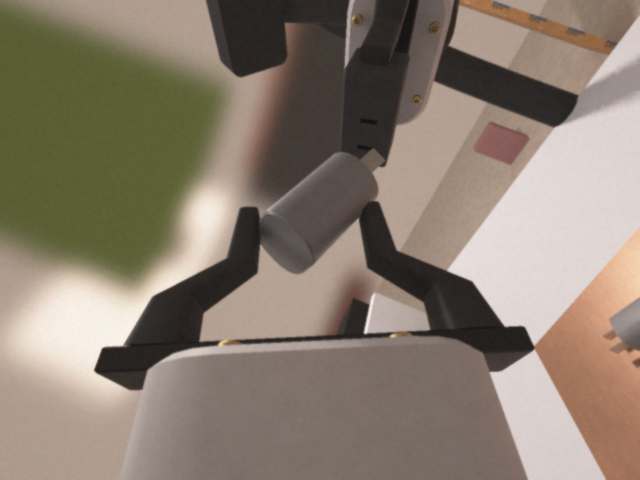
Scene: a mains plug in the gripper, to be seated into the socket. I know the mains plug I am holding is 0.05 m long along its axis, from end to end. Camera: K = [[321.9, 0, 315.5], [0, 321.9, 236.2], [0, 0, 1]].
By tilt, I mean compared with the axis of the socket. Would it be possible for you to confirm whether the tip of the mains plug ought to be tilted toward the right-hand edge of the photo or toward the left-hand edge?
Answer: It ought to be tilted toward the left-hand edge.

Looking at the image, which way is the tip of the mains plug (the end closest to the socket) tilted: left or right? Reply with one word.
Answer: right

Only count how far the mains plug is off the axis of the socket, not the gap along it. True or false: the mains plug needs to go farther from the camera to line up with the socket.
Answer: False

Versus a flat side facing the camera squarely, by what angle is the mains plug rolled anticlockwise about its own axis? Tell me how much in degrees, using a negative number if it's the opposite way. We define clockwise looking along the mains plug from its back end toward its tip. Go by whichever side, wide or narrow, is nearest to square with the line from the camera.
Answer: +3

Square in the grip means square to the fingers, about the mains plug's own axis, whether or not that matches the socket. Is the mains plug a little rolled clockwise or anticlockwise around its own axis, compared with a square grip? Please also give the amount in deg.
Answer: 26° clockwise

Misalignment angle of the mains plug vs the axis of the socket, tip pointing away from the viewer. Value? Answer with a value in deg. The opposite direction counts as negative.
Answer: -4

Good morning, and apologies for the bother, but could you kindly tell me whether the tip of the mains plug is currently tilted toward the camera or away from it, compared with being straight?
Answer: Toward

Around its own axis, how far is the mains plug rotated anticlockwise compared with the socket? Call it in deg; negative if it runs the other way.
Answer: -27

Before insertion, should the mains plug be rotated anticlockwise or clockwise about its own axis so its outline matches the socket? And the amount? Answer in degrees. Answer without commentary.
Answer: 27° anticlockwise

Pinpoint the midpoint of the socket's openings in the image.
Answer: (366, 135)

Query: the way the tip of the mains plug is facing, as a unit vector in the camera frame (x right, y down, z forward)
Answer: [0.63, -0.62, 0.46]

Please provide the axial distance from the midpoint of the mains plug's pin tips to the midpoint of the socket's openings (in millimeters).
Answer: 15.2

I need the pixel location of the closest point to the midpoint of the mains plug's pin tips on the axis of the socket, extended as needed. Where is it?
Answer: (358, 157)

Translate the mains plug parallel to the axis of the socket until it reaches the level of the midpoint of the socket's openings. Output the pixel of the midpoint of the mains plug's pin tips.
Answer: (378, 140)
